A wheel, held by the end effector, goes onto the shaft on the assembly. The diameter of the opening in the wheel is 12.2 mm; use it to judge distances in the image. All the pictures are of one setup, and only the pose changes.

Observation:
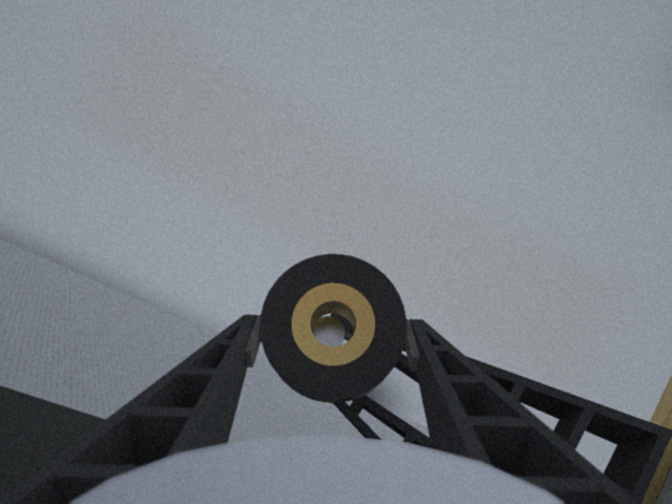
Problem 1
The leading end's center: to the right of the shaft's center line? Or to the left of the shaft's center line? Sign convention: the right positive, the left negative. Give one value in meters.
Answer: +0.0014
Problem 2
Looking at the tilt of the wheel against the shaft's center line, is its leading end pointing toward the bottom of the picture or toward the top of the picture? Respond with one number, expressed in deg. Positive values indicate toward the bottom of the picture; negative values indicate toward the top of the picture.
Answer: -2
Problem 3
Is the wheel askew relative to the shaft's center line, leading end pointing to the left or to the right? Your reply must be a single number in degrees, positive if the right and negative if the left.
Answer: +2

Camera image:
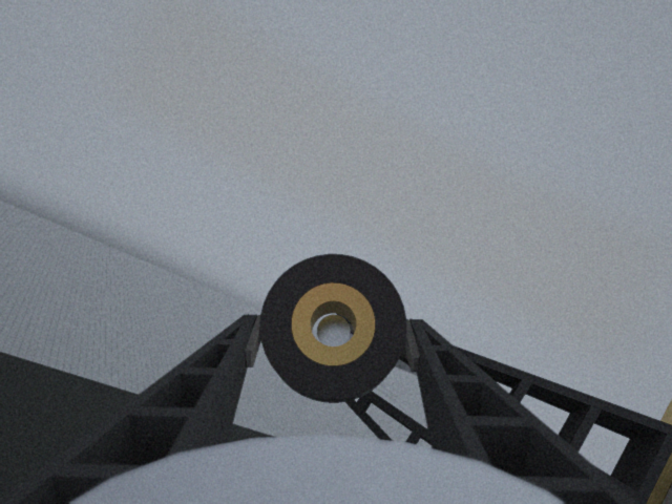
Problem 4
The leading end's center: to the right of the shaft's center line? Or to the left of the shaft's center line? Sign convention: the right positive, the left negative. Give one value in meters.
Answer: 0.0000
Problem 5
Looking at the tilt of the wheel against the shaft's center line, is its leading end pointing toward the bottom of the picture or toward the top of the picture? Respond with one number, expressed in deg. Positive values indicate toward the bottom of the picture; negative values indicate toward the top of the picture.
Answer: +1
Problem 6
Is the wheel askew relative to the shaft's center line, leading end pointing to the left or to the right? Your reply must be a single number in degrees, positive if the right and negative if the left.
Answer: -2

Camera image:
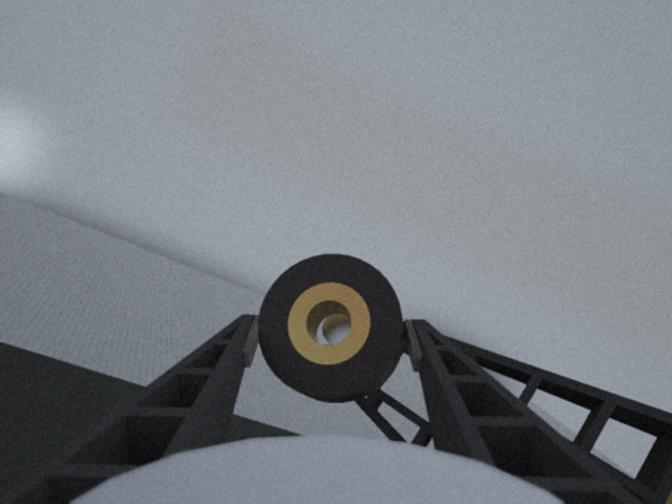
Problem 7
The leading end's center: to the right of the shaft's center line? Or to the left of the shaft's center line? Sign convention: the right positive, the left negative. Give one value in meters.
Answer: +0.0004
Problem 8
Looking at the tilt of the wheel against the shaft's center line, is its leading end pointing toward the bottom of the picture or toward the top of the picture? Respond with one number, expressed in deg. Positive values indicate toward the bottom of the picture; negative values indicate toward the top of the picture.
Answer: +1
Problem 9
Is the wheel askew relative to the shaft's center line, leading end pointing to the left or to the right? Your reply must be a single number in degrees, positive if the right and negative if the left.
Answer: +1

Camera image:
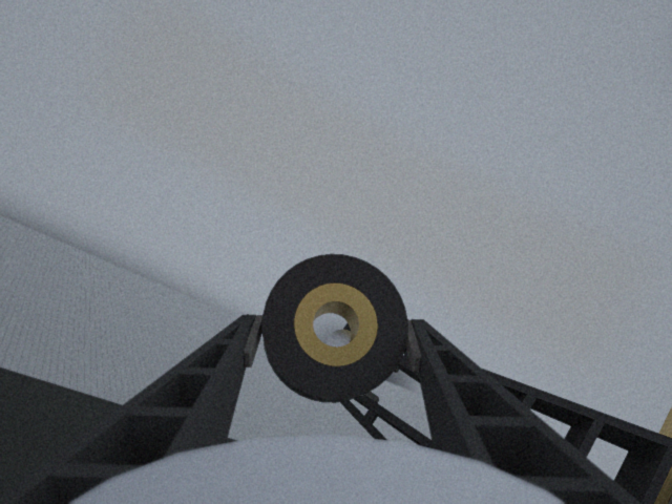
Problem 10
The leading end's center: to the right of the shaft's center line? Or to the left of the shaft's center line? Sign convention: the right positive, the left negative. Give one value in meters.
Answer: -0.0038
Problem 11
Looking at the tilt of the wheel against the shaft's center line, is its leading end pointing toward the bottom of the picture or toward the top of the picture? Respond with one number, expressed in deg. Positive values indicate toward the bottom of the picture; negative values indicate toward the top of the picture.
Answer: 0
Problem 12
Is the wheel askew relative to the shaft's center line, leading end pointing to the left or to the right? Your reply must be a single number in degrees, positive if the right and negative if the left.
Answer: -6

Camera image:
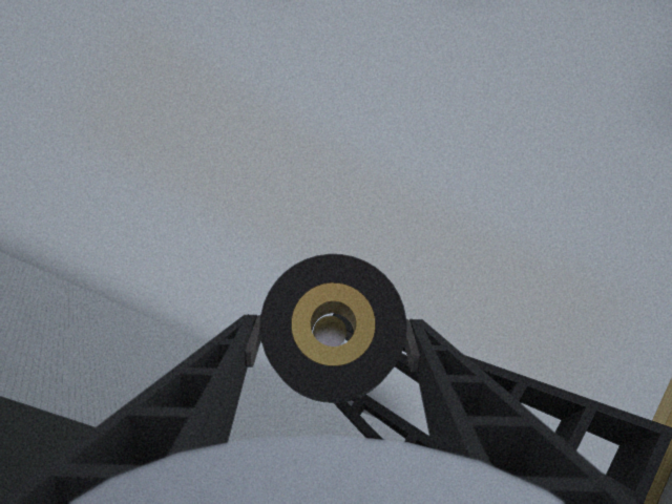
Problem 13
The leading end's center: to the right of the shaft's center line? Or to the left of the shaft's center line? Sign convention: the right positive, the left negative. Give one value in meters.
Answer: +0.0009
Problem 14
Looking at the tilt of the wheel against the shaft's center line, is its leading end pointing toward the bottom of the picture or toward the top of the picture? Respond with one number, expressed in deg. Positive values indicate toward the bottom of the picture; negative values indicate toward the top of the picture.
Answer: -3
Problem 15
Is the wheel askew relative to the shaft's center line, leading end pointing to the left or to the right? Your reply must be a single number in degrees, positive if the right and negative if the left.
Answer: +2

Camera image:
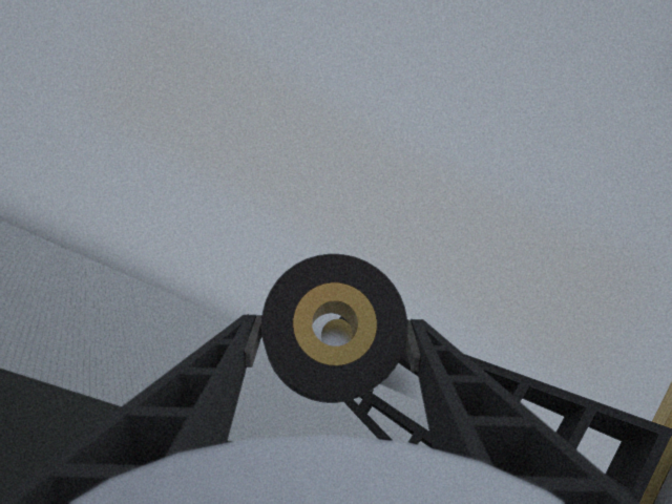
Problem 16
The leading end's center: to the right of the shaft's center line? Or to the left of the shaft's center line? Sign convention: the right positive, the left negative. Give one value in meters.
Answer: -0.0019
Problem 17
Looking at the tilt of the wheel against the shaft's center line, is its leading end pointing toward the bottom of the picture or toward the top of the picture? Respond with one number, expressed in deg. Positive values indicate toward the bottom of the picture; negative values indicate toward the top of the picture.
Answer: 0
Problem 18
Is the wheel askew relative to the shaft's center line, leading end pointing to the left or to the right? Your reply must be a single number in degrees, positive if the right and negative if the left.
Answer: -4

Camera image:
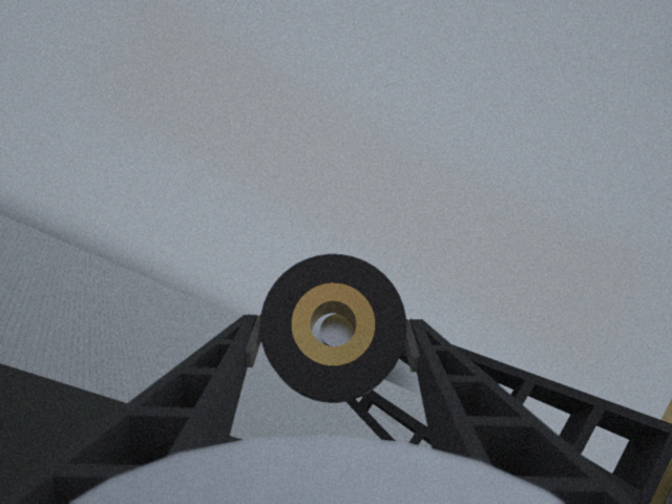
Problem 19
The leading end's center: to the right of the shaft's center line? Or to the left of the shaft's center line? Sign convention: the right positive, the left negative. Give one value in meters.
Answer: -0.0012
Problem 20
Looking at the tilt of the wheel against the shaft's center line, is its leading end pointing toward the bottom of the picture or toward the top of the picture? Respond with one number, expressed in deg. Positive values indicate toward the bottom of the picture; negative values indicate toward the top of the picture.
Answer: 0
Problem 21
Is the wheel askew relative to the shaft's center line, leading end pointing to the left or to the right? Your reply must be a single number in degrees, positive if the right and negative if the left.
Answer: 0

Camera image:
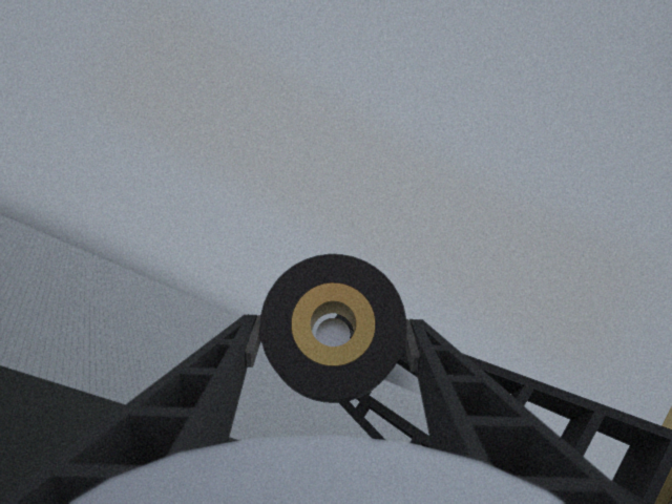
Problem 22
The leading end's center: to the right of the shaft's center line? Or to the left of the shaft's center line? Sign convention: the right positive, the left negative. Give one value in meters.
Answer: 0.0000
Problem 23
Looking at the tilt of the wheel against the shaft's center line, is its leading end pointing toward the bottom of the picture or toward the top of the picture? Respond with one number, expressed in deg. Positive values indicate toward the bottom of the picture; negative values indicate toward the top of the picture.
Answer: 0
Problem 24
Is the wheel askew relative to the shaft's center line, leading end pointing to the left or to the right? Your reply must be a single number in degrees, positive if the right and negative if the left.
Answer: 0
